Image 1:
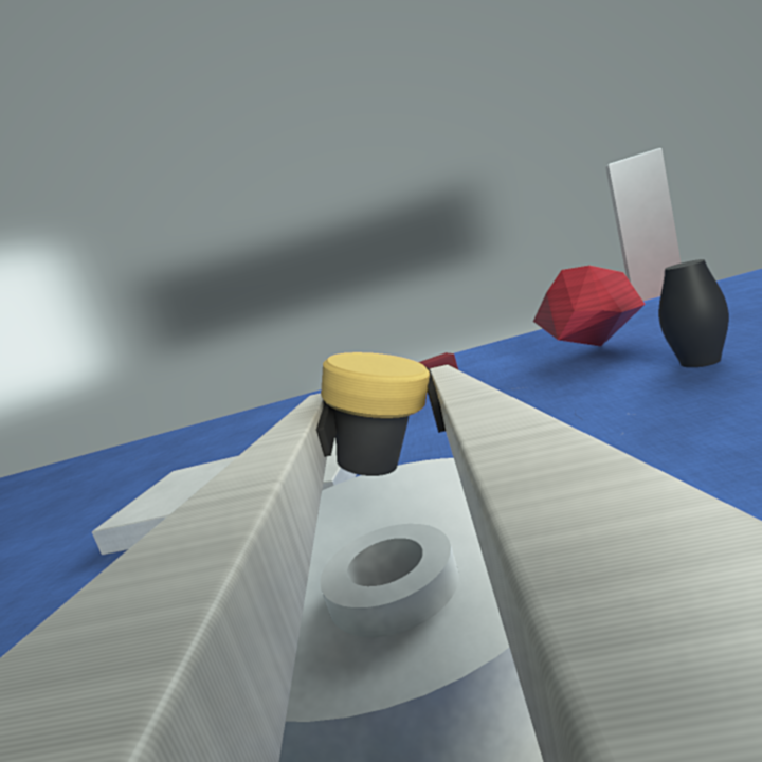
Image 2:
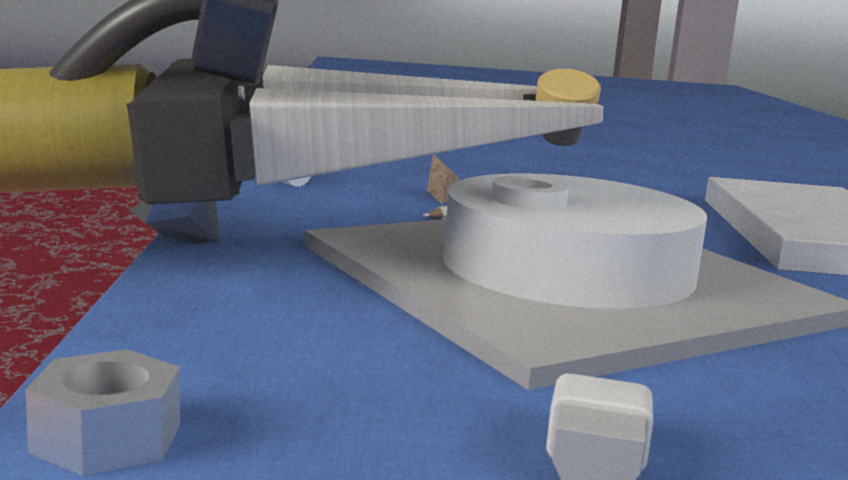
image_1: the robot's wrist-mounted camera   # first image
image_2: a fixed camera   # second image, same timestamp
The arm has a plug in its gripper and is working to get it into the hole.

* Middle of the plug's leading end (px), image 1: [367, 462]
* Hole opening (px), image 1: [384, 560]
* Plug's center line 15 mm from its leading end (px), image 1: [373, 401]
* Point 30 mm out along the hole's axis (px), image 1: [344, 436]
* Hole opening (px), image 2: [530, 183]
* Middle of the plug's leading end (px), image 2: [560, 136]
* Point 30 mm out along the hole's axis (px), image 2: [538, 108]
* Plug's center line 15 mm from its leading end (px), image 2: [566, 103]
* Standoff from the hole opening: 19.7 mm
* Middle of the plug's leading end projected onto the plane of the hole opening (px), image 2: [555, 185]
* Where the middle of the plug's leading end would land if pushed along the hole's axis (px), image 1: [390, 536]

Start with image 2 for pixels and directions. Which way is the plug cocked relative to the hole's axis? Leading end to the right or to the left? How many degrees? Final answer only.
3 degrees left

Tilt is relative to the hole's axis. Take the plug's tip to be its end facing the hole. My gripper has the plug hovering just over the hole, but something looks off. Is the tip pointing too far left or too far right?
Too far left.

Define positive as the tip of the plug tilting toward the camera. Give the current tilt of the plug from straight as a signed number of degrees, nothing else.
-22

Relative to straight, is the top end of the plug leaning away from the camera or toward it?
It leans 22 degrees toward the camera.
